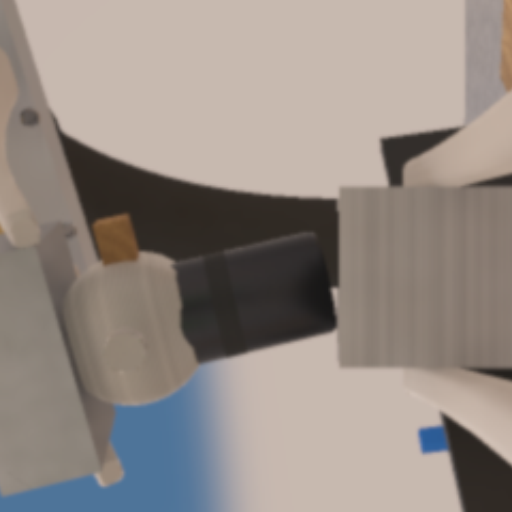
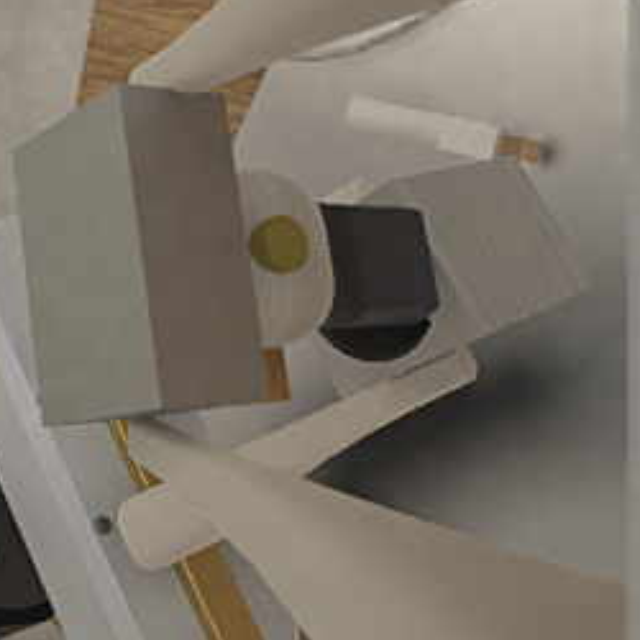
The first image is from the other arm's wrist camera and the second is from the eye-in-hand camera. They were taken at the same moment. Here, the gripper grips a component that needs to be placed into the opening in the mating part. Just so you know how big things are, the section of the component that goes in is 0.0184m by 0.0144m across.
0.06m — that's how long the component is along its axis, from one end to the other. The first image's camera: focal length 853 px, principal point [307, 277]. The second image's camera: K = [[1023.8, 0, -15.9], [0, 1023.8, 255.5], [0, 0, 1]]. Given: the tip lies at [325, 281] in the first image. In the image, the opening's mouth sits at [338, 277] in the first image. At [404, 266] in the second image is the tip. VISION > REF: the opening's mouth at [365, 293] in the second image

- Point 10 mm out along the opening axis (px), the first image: [278, 277]
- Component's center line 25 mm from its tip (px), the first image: [187, 313]
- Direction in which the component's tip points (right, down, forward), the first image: [0.97, -0.23, 0.08]
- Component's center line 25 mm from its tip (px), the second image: [284, 265]
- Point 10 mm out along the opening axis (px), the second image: [332, 304]
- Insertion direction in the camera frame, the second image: [0.76, -0.15, 0.64]
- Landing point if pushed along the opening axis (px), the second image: [411, 263]
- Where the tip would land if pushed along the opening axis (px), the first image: [338, 281]

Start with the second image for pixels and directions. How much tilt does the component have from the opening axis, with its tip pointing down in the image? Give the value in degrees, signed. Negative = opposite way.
12.0

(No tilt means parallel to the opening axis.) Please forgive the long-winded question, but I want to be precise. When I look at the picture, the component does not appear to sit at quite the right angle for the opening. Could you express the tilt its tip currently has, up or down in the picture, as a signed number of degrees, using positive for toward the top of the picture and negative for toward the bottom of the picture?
-12.0°

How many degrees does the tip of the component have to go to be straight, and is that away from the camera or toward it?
8.5°, away from the camera

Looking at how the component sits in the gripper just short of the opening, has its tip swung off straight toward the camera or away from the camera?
Its tip has swung 8.5° toward the camera.

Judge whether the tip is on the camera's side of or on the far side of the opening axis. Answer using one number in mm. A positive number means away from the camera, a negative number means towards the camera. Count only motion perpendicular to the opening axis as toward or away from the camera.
-9.3

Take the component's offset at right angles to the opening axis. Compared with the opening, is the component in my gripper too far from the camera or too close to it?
It's too close to the camera.

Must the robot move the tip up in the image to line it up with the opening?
No

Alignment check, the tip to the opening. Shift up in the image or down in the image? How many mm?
2.3 mm down

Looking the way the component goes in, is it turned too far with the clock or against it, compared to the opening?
With it

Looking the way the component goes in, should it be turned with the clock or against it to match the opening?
Against it
